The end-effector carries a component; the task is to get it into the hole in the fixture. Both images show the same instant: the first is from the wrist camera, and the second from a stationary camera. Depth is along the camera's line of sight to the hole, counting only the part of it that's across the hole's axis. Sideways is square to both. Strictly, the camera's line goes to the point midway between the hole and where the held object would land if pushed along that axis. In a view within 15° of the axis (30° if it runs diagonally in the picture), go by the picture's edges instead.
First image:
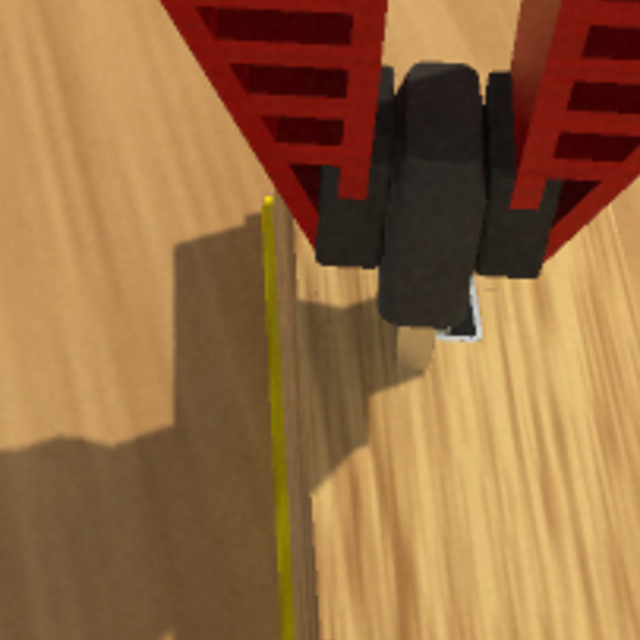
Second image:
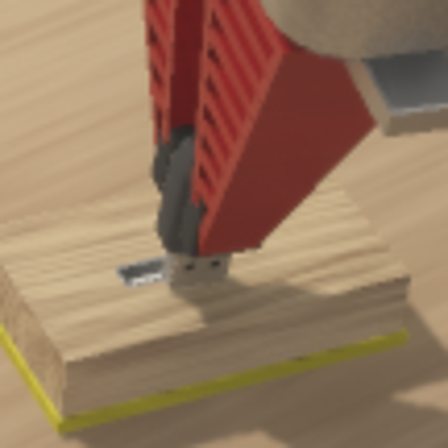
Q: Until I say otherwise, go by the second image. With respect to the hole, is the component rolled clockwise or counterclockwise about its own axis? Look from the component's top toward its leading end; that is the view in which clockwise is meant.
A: clockwise
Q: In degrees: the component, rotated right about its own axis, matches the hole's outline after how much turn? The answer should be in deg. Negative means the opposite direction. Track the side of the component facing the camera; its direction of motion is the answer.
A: 6
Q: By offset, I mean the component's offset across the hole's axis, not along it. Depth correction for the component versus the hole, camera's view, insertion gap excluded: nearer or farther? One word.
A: farther
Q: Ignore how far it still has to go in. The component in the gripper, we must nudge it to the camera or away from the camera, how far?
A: Away from the camera, 1.7 mm.
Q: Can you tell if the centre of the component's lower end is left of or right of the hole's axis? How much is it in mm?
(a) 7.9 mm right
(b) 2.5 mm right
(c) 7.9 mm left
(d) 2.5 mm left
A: a
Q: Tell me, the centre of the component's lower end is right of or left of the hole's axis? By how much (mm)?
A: right, 7.9 mm
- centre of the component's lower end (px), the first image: (411, 327)
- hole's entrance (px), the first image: (449, 294)
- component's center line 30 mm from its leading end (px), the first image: (436, 157)
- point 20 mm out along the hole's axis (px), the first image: (488, 181)
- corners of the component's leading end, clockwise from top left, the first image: (393, 286), (430, 288), (430, 370), (391, 368)
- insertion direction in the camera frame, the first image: [-0.08, 0.67, 0.74]
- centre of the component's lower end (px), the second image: (193, 277)
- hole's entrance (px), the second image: (152, 270)
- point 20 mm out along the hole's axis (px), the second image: (160, 191)
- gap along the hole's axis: 0.7 mm
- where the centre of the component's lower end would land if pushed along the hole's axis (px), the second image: (192, 280)
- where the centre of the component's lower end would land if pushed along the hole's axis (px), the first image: (410, 331)
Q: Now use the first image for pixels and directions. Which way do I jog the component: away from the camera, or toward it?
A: away
